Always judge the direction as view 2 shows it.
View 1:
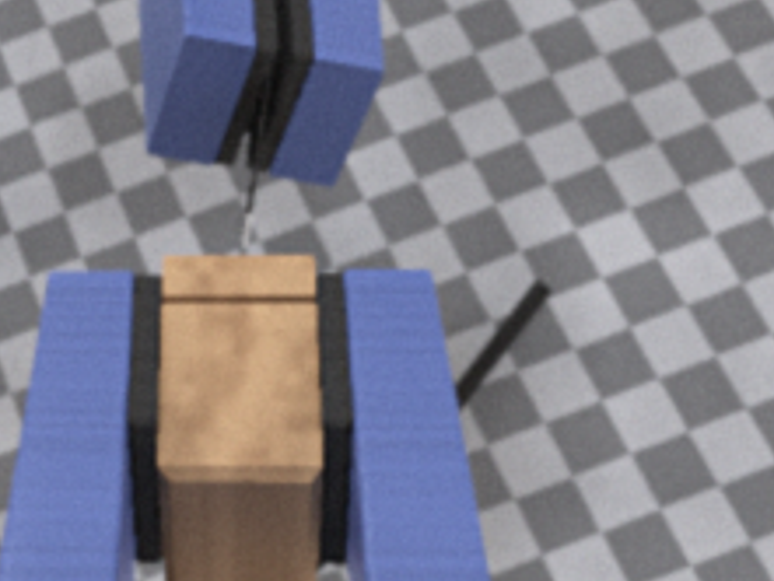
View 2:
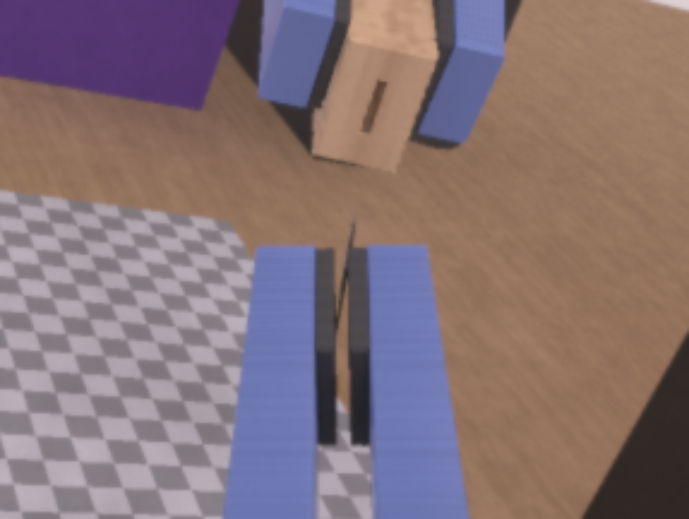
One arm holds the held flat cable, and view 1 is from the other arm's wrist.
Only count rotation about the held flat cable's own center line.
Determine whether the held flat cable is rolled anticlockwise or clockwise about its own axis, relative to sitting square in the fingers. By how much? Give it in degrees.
11 degrees clockwise
